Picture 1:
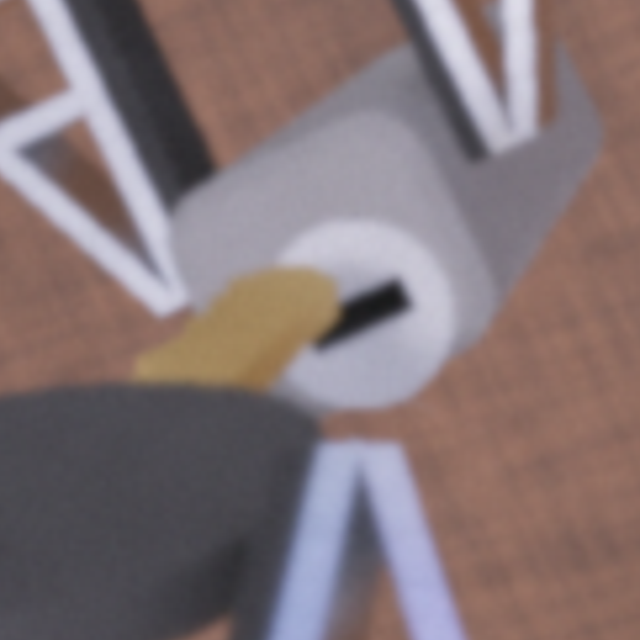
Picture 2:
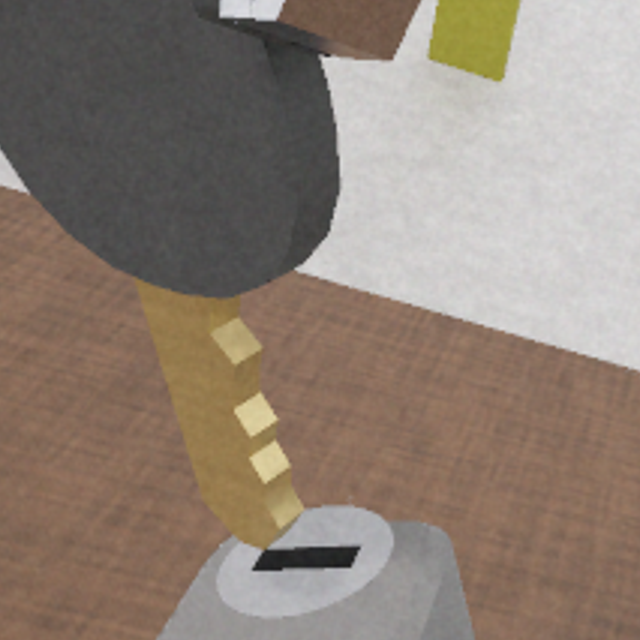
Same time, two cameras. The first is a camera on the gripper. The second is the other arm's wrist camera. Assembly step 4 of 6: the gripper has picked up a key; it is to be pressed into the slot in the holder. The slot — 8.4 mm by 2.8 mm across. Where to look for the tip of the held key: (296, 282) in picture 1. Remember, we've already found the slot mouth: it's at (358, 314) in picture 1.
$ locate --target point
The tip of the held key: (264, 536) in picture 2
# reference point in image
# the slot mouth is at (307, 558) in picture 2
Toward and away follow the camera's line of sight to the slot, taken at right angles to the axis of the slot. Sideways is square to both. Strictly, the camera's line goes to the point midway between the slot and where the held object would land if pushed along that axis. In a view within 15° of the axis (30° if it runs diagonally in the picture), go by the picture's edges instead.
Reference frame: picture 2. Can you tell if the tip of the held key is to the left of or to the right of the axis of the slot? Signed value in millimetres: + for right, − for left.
-2

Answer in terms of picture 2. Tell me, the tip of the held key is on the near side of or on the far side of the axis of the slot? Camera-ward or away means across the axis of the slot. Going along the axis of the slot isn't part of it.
near side

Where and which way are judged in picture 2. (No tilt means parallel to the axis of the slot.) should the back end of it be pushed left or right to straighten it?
left

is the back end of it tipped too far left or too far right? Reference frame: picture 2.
right

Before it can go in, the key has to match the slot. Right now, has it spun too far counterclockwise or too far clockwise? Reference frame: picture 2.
clockwise

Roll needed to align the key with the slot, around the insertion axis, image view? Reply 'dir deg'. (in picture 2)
ccw 25

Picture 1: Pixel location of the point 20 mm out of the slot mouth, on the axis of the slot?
(269, 417)

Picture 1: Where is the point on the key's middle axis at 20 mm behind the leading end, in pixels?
(176, 393)

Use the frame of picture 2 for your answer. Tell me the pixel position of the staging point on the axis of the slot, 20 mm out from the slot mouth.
(239, 356)

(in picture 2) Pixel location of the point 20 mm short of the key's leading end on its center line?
(200, 310)

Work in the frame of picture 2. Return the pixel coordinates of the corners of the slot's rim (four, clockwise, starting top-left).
(263, 549), (362, 545), (351, 568), (250, 571)

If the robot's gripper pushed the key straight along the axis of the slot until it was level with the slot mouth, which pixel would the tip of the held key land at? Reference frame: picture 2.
(286, 600)

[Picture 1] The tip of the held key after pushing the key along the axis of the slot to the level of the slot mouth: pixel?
(325, 254)
